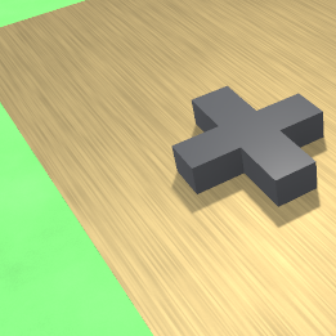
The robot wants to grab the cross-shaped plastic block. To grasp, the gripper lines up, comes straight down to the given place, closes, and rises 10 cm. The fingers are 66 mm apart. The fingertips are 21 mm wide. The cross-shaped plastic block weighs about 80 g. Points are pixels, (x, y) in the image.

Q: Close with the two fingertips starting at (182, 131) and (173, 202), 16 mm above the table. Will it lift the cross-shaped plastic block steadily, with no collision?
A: No.
